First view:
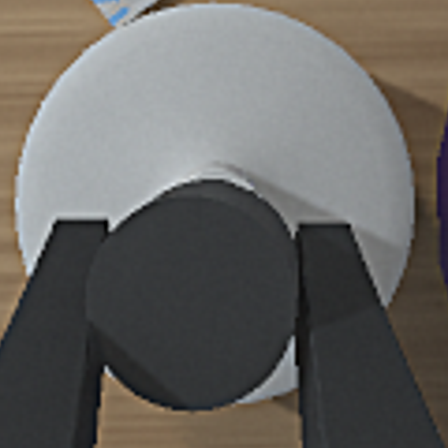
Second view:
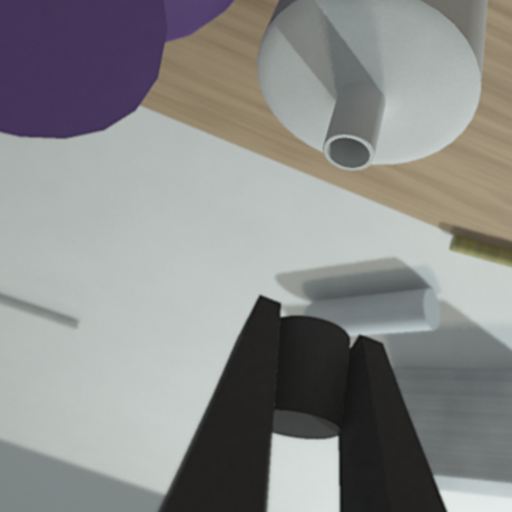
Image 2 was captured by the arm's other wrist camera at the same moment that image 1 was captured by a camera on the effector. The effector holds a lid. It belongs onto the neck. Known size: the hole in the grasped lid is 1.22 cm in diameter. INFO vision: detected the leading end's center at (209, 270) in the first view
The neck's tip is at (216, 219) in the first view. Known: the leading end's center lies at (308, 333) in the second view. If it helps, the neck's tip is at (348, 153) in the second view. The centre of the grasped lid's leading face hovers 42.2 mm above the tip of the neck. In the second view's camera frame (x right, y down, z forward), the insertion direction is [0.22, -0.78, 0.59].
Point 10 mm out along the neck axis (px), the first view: (217, 229)
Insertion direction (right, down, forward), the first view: [0.00, 0.07, 1.00]
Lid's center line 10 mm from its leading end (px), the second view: (299, 390)
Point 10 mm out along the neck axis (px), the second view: (339, 188)
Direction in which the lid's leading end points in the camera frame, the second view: [0.14, -0.81, 0.57]
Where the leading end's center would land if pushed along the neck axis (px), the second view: (351, 156)
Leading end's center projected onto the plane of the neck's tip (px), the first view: (208, 215)

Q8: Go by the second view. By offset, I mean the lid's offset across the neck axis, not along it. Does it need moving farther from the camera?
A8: No.

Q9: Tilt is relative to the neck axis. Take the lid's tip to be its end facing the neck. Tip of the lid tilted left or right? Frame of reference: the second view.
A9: Left

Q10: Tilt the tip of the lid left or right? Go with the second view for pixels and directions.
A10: Right

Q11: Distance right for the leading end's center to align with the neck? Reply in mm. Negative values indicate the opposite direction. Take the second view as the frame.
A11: -1
